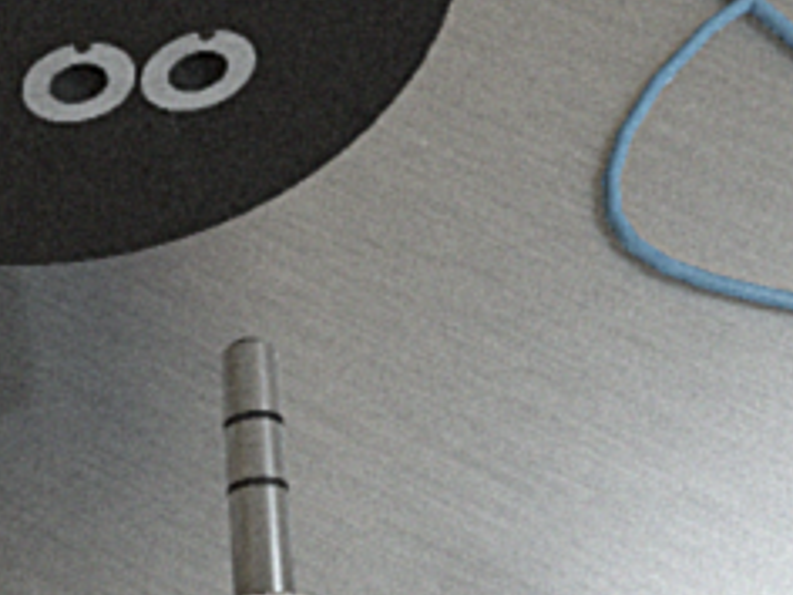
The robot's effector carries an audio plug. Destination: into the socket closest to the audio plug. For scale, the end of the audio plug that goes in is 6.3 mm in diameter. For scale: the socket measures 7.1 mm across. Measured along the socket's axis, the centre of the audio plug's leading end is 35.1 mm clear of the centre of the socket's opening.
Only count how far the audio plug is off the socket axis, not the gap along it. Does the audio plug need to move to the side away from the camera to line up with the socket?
No

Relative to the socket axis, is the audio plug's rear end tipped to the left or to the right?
left

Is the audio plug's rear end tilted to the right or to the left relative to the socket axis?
left

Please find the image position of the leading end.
(247,347)

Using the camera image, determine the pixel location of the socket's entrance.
(197,71)

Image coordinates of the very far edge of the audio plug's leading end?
(249,356)

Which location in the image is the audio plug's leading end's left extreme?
(227,350)

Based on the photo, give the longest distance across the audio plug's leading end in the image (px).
41

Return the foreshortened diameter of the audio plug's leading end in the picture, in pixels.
19

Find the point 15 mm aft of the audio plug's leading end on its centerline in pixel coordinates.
(256,474)

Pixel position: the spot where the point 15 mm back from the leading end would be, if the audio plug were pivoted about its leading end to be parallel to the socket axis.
(269,473)

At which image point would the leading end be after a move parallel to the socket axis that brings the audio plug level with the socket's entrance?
(200,79)
